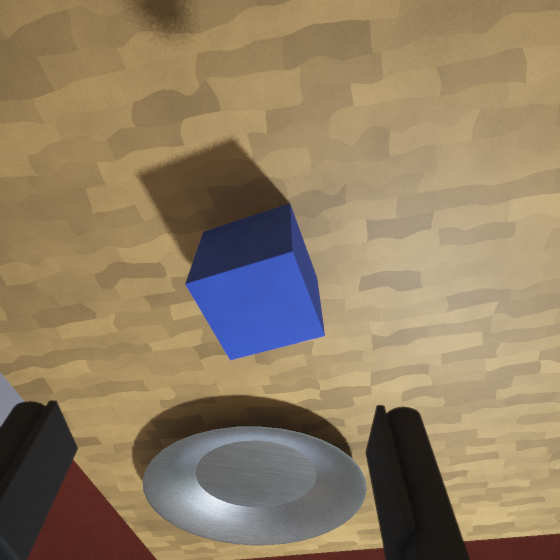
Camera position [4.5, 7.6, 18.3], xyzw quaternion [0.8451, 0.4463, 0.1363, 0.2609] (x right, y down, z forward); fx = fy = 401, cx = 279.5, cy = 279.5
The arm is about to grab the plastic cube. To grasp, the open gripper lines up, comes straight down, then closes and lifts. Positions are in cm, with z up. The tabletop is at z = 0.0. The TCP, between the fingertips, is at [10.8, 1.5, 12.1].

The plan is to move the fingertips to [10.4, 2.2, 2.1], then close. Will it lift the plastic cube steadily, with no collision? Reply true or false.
false

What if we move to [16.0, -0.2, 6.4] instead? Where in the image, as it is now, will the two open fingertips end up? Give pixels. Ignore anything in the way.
[196, 386] and [366, 389]

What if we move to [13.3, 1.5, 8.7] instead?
[170, 377] and [385, 380]
